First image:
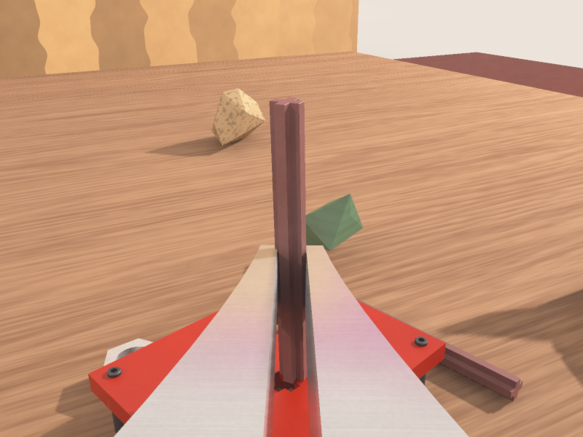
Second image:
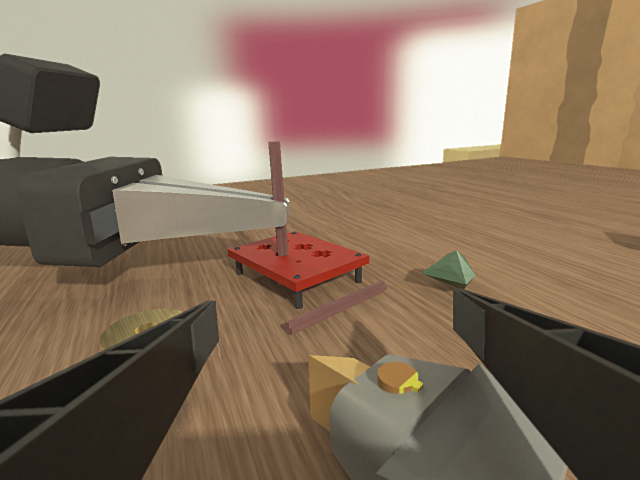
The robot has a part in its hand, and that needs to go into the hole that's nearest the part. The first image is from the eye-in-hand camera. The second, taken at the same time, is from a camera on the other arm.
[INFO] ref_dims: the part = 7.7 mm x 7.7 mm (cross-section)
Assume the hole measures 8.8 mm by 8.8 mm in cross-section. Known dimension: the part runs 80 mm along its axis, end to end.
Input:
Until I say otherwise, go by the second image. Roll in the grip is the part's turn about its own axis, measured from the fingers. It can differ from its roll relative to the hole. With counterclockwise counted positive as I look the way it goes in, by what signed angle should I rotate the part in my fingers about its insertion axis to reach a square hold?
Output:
26°
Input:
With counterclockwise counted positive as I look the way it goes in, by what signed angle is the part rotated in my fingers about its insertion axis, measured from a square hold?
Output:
-26°
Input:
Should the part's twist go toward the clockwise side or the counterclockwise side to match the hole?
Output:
clockwise
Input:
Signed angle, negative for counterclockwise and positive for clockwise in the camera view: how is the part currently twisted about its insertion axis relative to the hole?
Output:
-19°
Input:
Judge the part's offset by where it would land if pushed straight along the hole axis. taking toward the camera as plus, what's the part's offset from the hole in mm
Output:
+3.0 mm
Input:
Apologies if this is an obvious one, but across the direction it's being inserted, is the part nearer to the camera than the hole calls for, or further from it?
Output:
nearer
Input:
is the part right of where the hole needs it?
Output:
yes
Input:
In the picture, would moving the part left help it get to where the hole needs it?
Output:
Yes
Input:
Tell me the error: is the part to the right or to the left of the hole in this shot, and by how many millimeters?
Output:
To the right, 2.0 millimeters
